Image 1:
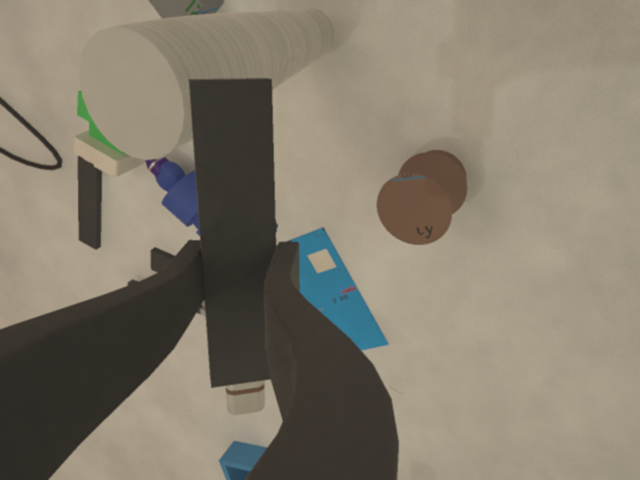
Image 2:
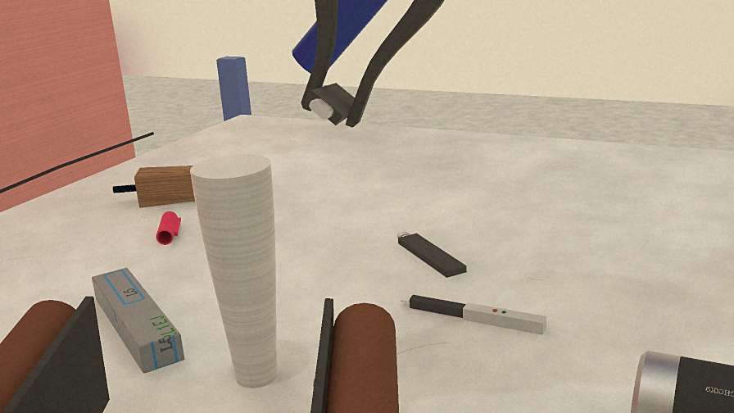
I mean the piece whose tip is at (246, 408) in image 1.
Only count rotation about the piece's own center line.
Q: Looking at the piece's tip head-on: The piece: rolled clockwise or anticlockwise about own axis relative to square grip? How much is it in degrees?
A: Clockwise, 18°
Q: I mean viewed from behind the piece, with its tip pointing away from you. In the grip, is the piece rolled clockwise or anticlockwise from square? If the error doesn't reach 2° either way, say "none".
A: Anticlockwise
